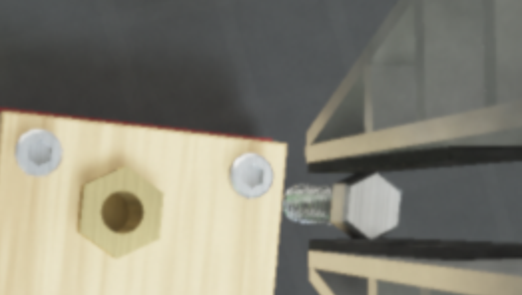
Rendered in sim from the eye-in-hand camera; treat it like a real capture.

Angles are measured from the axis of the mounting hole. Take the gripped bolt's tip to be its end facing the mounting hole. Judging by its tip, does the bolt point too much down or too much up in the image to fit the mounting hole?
up

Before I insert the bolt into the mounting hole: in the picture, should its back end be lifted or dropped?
Lifted

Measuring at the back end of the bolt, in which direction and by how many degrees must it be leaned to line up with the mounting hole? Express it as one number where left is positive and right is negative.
+9°

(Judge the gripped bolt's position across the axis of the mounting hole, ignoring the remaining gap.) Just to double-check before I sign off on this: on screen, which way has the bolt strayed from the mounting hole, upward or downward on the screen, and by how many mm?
Upward, 1.2 mm
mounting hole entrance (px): (122, 212)
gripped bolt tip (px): (298, 203)
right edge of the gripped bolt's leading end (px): (314, 203)
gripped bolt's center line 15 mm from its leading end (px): (354, 205)
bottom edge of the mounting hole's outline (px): (122, 234)
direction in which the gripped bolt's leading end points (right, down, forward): [-0.43, -0.01, 0.90]
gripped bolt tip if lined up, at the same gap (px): (149, 211)
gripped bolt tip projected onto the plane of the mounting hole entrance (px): (257, 204)
